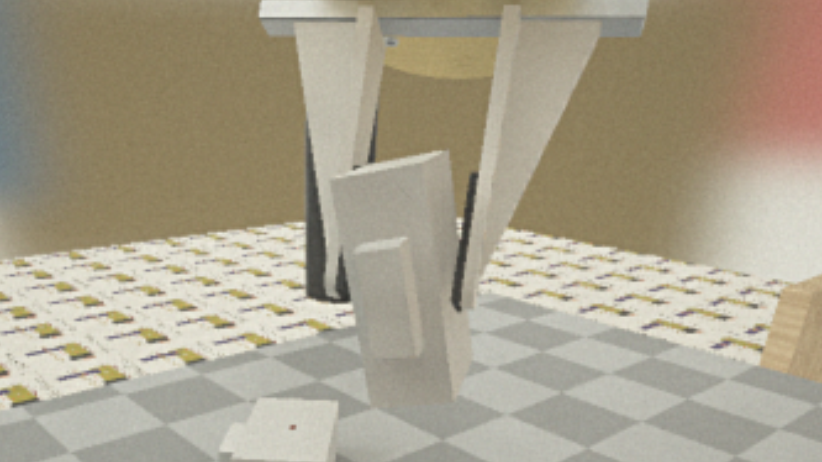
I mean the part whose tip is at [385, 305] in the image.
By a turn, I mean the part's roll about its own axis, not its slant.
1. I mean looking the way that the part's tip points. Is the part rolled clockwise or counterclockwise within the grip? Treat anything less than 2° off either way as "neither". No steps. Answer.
Clockwise
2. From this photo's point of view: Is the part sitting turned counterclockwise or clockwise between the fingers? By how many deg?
12° counterclockwise
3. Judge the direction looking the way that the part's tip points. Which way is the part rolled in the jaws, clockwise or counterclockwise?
Clockwise
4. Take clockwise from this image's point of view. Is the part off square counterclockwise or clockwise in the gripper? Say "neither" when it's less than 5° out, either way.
Counterclockwise
